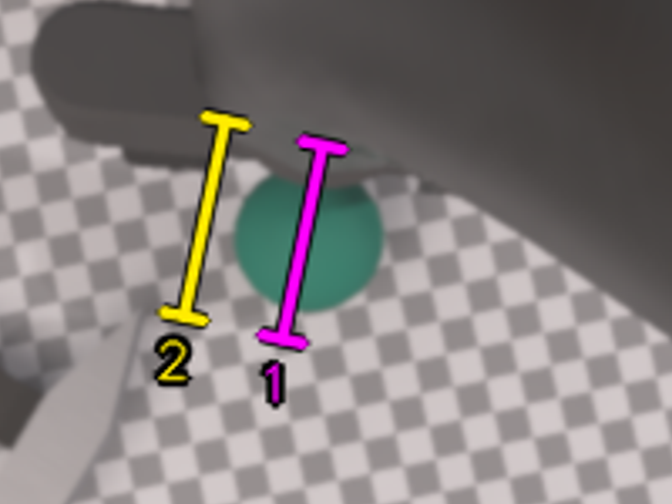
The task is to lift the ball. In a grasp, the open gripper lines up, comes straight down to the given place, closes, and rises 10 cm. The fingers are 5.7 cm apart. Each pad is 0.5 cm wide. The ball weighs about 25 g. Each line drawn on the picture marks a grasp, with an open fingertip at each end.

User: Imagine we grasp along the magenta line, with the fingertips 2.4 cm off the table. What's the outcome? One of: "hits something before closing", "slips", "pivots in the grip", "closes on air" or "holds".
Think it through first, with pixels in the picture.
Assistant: Open fingertips: (282, 339) and (322, 145)
Way in: clear.
The fingers overlap it by 1.9 cm from their tips.
Width at the pads: 4.2 cm
Once gripped, the pads press on it about 10° from head-on.
Weight: about 25 g
Center of mass: (308, 238), 0.1 cm horizontally from the middle of where it's gripped
The pads can hold that.
Answer: holds
